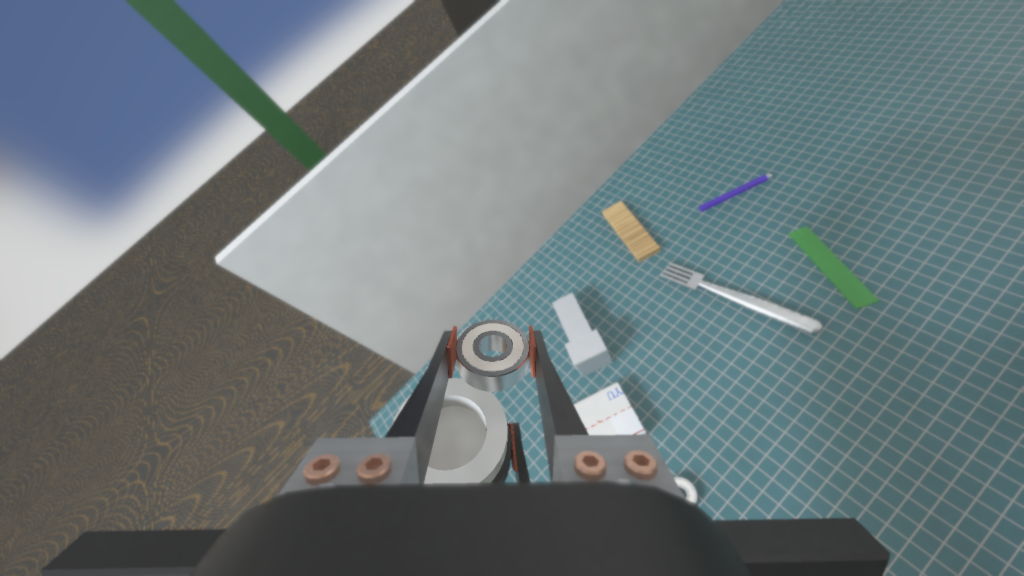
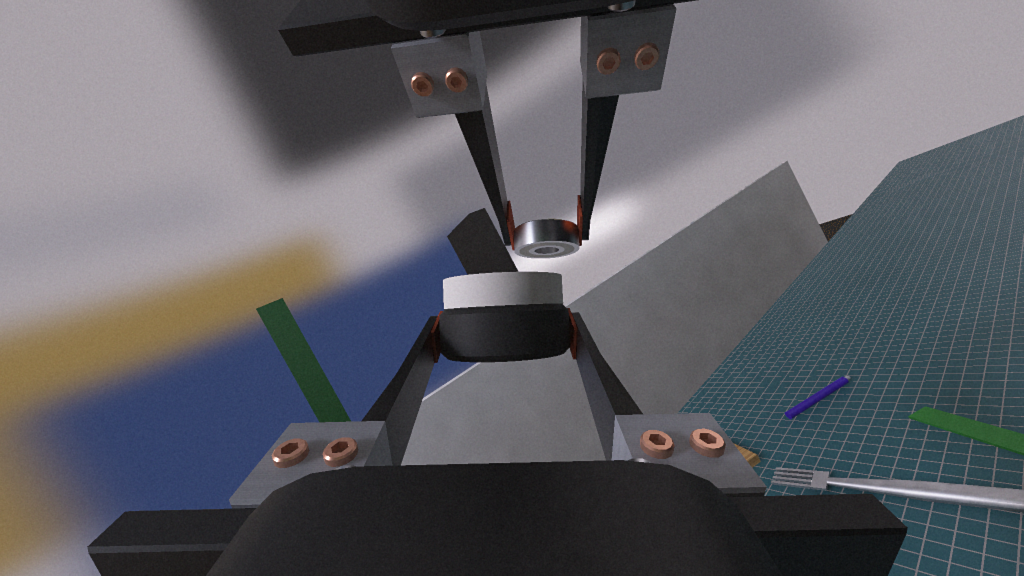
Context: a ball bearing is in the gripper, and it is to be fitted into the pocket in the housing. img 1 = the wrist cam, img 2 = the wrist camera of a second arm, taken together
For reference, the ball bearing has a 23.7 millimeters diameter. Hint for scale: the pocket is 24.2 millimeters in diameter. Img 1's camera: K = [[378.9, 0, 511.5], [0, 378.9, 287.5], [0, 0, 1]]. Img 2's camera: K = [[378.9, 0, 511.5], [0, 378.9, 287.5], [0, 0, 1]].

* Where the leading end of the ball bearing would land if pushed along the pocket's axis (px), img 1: (493, 378)
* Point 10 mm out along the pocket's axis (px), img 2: (501, 247)
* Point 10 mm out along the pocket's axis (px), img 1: (445, 416)
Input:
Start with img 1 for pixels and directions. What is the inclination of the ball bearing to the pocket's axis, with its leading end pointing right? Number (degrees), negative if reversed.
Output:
-1
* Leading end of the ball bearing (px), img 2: (546, 250)
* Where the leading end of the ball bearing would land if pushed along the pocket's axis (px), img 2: (548, 280)
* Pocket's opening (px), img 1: (449, 430)
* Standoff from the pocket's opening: 11.1 mm
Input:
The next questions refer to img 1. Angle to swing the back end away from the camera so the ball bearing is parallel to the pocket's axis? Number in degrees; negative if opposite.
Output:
-6
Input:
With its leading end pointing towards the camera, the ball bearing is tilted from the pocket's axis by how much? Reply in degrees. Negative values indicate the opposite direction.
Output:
6
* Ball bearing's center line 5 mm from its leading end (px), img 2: (546, 237)
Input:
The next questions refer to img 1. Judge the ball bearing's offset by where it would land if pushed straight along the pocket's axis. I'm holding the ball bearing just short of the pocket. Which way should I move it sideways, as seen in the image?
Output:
Left.
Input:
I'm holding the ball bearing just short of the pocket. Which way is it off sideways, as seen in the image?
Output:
Right.
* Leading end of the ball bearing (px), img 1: (493, 361)
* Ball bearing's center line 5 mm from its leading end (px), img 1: (493, 351)
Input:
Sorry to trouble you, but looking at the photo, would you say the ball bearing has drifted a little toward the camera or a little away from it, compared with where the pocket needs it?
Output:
away
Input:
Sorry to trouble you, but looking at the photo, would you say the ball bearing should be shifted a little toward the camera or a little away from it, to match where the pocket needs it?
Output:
toward
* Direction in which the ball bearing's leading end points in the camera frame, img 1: [-0.02, 0.75, 0.66]
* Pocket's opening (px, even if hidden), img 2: (502, 278)
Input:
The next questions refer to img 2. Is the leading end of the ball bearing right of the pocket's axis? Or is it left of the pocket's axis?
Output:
Right
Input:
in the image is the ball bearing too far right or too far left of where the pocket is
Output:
too far right
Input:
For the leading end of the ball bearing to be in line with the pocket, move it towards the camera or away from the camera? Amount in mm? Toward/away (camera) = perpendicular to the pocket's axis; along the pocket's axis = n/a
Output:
Towards, 17.4 mm
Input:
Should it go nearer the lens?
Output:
Yes
